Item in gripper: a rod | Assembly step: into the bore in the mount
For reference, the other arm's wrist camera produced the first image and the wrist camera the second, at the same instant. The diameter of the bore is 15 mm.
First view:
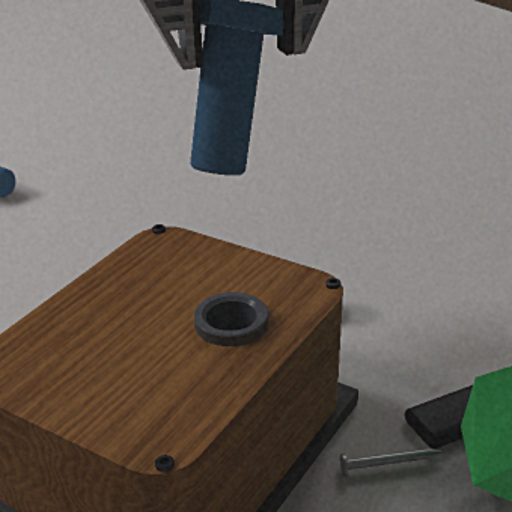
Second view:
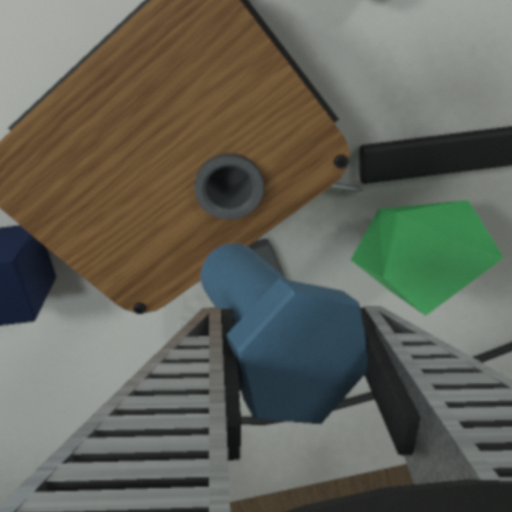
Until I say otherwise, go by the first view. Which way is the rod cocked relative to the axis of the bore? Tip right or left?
left
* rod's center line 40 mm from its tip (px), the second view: (308, 361)
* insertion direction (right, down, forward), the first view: [0.03, 0.77, 0.64]
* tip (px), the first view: (217, 170)
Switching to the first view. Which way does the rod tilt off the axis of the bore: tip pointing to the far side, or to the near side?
near side
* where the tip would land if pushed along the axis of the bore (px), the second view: (224, 187)
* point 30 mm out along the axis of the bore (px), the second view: (233, 240)
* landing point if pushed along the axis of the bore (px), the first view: (225, 312)
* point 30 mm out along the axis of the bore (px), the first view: (226, 222)
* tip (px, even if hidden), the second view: (230, 272)
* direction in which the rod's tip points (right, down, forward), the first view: [-0.14, 0.93, 0.35]
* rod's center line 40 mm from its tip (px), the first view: (238, 3)
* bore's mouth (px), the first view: (231, 312)
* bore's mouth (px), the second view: (229, 189)
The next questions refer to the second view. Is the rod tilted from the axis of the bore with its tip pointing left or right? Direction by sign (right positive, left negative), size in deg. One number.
-16
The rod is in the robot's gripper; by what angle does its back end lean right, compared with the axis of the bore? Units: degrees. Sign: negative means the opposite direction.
16
